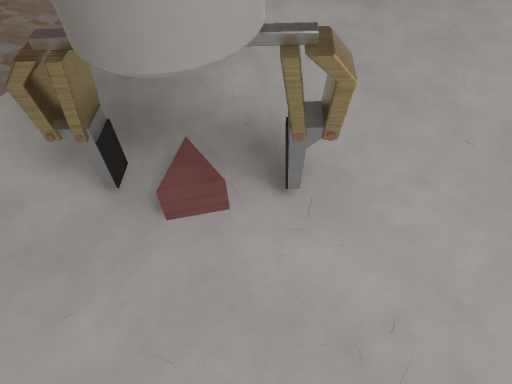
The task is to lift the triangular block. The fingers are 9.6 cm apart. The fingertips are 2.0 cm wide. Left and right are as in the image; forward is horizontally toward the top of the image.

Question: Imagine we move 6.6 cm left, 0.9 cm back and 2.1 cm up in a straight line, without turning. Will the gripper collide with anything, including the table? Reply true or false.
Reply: true
